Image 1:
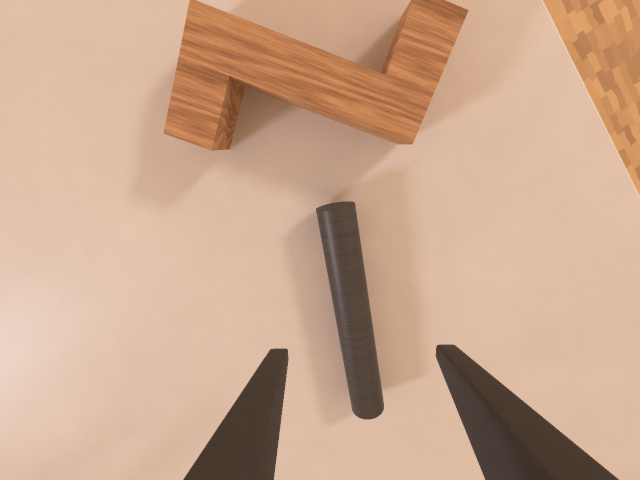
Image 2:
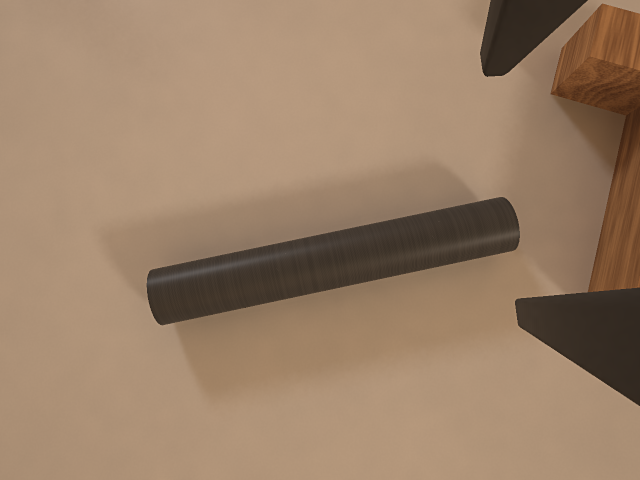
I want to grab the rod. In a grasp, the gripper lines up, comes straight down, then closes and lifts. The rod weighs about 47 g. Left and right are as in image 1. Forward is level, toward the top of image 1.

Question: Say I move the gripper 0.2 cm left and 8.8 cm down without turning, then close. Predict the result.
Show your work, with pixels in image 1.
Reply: Open fingertips: (300, 260) and (382, 258)
Their height above the table: 0.8 cm
Way in: clear.
The fingers overlap it by 1.4 cm from their tips.
Width at the pads: 2.2 cm
Once gripped, the pads press on it about 10° from head-on.
Weight: about 47 g
Center of mass: (353, 316), 3.7 cm horizontally from the middle of where it's gripped
The pads can hold that.
Answer: It's held firmly, and lifts cleanly.

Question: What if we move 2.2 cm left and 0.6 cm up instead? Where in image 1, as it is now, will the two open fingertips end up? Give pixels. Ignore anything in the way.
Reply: (216, 365) and (370, 361)

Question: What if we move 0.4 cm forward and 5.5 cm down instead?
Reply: (300, 277) and (399, 275)

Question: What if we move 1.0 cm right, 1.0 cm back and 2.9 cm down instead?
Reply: (319, 331) and (434, 329)

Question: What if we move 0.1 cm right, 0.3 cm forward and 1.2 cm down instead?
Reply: (294, 325) and (429, 322)

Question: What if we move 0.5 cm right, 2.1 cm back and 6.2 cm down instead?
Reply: (311, 313) and (402, 311)

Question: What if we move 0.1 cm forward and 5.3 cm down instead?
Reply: (299, 284) and (400, 281)
